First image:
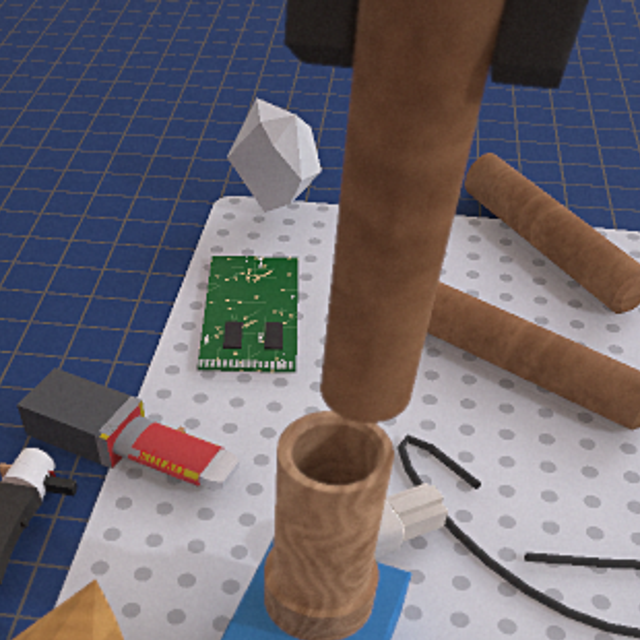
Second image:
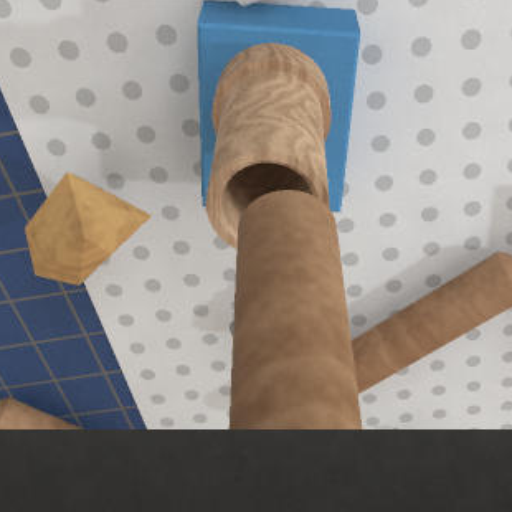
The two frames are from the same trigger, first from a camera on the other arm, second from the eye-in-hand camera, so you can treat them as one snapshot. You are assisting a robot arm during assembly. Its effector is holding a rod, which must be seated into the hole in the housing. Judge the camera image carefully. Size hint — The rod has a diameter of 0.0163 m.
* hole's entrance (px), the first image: (335, 449)
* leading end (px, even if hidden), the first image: (364, 398)
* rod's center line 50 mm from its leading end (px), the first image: (414, 100)
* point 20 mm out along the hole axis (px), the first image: (345, 362)
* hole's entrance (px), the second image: (267, 207)
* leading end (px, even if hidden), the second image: (287, 224)
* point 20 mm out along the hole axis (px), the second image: (264, 273)
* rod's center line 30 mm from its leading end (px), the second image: (292, 355)
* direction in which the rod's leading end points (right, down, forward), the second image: [-0.05, -0.67, 0.74]
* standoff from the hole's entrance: 11 mm
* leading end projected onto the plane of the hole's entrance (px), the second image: (287, 191)
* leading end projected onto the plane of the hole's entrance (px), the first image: (357, 442)
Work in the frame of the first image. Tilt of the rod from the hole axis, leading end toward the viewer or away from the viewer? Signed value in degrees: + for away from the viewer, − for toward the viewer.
3.8
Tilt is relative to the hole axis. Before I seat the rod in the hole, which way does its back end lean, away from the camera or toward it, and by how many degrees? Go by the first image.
Toward the camera, by 3.8 degrees.
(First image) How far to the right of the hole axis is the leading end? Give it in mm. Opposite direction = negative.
4
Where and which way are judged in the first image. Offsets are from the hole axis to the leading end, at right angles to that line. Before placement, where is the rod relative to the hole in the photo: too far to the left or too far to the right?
It's too far to the right.
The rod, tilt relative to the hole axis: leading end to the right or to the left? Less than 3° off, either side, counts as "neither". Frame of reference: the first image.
neither
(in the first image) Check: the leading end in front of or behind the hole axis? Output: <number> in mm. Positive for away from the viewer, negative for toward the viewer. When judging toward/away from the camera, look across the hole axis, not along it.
3
